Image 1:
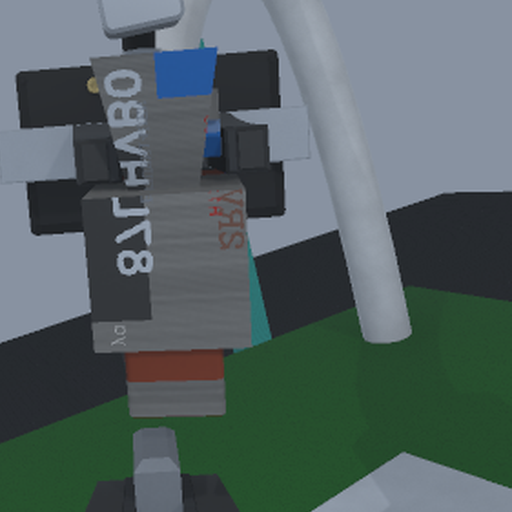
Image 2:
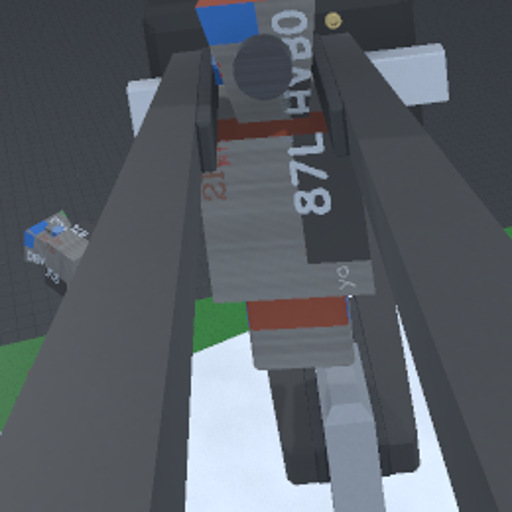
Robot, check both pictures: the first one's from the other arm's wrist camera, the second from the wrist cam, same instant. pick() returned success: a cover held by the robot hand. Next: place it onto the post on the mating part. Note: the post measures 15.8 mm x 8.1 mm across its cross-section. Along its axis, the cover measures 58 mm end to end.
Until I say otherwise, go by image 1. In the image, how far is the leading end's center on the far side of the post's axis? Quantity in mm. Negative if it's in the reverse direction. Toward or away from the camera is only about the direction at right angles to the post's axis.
-0.3
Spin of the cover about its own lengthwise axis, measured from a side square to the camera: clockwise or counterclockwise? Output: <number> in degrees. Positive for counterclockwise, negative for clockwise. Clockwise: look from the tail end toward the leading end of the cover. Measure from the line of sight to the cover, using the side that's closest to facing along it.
-2.5
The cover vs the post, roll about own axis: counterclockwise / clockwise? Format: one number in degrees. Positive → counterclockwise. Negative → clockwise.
-5.0
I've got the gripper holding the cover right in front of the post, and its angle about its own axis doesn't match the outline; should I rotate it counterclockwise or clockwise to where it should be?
Rotate it 5.0° counterclockwise.
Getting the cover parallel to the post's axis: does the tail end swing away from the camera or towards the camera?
Away
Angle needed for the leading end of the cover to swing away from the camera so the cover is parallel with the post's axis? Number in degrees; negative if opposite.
-3.2
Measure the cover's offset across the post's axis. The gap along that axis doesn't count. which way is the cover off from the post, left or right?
right
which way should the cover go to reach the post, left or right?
left
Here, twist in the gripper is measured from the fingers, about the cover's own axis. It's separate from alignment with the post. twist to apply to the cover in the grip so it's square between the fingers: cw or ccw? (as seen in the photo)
ccw
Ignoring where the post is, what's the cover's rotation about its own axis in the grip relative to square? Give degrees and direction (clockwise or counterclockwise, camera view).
5.0° clockwise
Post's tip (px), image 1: (154, 442)
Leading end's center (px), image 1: (178, 387)
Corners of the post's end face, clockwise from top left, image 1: (141, 428), (165, 426), (169, 457), (142, 458)
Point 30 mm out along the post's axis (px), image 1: (142, 281)
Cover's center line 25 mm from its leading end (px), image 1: (169, 251)
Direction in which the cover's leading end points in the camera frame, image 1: [0.08, 0.98, 0.19]
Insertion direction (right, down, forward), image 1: [0.08, 0.99, 0.13]
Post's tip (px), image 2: (340, 372)
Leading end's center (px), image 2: (303, 315)
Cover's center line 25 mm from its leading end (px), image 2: (284, 169)
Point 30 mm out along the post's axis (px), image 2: (318, 202)
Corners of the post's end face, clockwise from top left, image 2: (321, 345), (347, 342), (360, 402), (331, 405)
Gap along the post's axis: 10.3 mm
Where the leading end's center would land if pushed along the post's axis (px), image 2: (310, 373)
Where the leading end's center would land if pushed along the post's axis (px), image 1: (182, 441)
